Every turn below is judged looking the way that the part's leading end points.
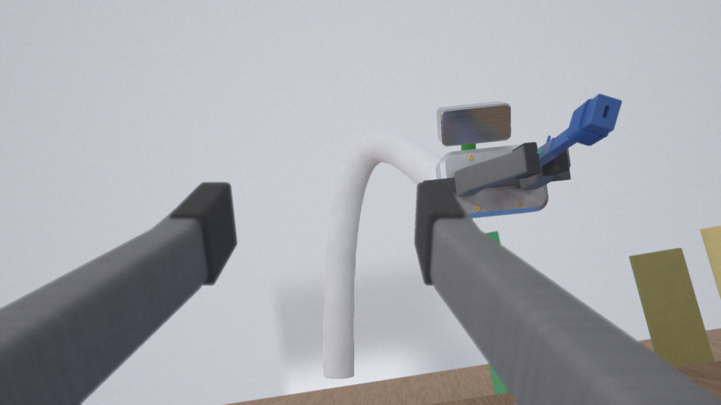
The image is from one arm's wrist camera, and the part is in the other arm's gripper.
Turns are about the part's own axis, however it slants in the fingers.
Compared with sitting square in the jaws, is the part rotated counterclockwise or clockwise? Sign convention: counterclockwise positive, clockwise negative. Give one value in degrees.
25
